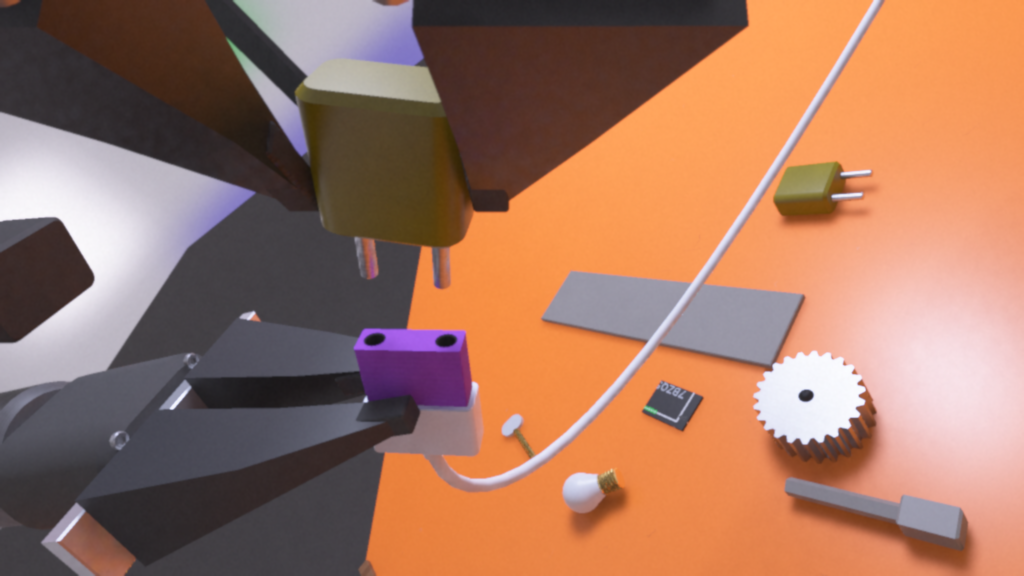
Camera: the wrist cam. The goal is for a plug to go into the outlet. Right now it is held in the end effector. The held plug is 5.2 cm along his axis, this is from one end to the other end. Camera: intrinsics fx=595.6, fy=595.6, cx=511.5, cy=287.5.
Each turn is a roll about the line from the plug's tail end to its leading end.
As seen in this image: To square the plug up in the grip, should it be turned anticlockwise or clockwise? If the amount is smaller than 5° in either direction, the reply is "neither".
anticlockwise
